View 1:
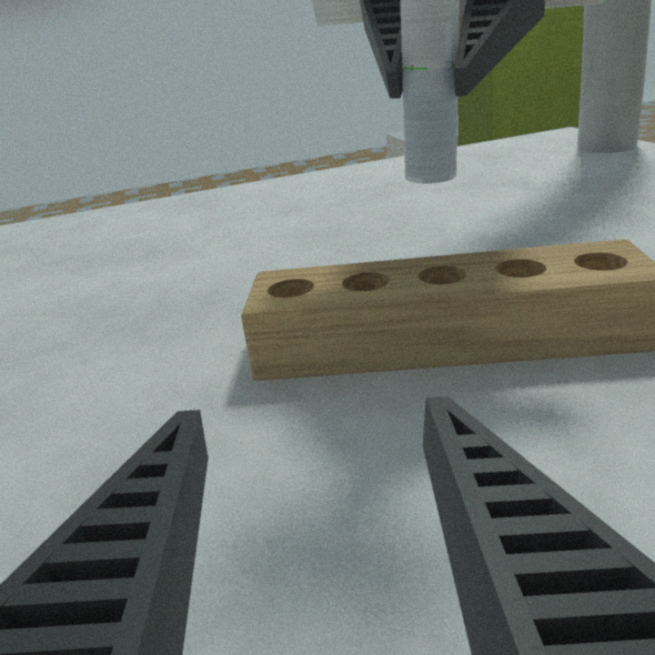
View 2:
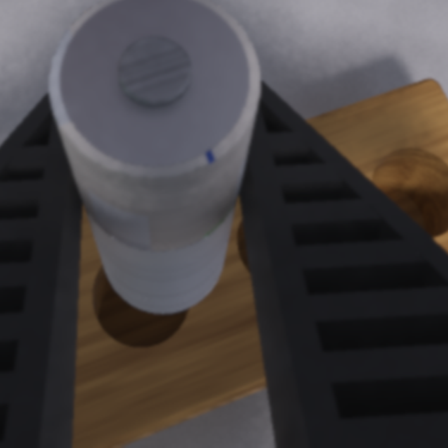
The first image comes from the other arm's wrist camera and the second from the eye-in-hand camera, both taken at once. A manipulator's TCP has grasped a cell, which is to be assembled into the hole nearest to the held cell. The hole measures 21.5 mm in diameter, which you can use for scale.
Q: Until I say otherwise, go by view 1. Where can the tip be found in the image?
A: [430, 177]
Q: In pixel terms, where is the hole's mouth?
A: [442, 274]
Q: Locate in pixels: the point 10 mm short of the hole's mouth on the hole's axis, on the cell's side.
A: [441, 253]
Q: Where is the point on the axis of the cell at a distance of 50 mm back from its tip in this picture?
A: [429, 44]
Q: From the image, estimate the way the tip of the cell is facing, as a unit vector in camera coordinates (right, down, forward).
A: [0.09, 0.87, 0.48]
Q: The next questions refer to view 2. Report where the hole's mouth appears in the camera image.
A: [141, 294]
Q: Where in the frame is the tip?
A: [163, 249]
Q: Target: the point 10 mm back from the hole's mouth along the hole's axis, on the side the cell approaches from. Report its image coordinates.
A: [141, 285]
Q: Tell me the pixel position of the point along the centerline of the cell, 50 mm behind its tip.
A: [158, 145]
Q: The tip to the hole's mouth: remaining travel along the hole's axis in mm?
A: 43.5 mm
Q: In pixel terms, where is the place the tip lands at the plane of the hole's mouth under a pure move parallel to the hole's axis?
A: [159, 293]
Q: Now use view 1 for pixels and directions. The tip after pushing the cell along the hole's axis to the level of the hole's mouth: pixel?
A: [433, 274]
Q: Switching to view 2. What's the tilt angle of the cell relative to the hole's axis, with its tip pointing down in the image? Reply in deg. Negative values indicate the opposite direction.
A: 1
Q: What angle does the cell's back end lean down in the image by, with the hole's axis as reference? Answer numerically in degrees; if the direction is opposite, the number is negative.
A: -1
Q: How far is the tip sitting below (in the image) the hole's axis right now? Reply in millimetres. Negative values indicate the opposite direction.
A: -0.1
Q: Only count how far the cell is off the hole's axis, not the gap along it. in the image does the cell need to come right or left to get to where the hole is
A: left
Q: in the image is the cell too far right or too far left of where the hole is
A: too far right
